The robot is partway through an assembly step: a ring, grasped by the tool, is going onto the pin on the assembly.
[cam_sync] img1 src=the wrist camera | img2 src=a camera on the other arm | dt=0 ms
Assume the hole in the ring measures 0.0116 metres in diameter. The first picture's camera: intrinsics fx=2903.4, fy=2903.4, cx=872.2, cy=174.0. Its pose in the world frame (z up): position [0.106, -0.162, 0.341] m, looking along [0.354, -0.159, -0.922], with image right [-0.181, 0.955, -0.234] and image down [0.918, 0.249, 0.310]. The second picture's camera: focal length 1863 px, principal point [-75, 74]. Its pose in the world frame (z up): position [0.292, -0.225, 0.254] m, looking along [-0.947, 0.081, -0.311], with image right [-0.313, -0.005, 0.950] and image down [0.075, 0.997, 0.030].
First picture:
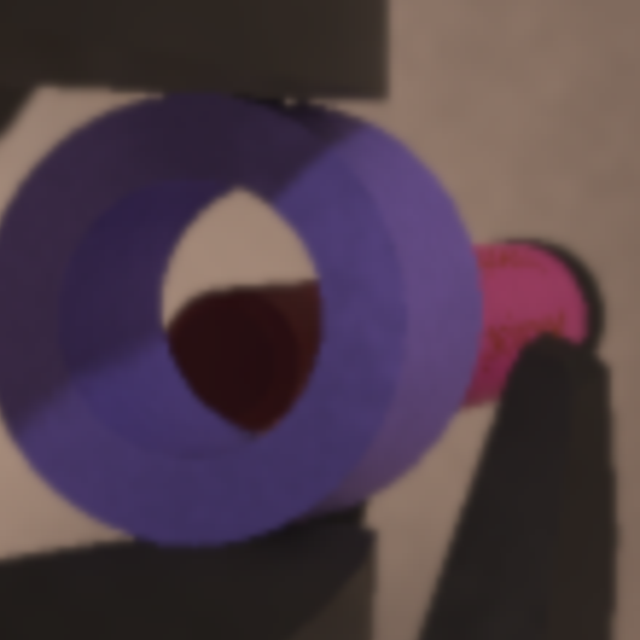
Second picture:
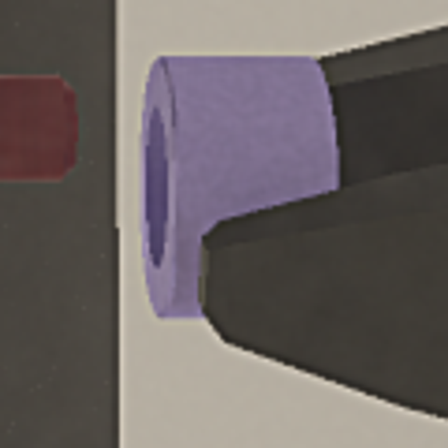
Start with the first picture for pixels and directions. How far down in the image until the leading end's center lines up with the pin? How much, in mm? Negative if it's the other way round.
2.1
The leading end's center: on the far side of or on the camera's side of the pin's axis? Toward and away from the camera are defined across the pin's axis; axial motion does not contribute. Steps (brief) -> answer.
The first picture: leading end at [284, 309], pin at [221, 363]
The second picture: leading end at [156, 187], pin at [73, 128]
Let g be the gap along the axis, d the offset away from the first picture's camera, and s the offset downward in the first picture
s ≈ -2.1 mm
In the first picture it looks -3.1 mm out along the axis: 0.38 g + 0.93 d + 0.02 s = -3.1
In the second picture it looks 5.8 mm out along the axis: 1.0 g + 0.04 d + 0.08 s = 5.8
Solving: g = 6.2 mm, d = -5.8 mm
Answer: Camera's side
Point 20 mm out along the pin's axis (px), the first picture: [31, 392]
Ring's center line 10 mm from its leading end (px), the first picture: [196, 318]
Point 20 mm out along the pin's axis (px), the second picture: [364, 129]
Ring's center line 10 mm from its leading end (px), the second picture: [296, 187]
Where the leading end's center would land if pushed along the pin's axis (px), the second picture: [67, 186]
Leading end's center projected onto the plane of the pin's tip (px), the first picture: [332, 303]
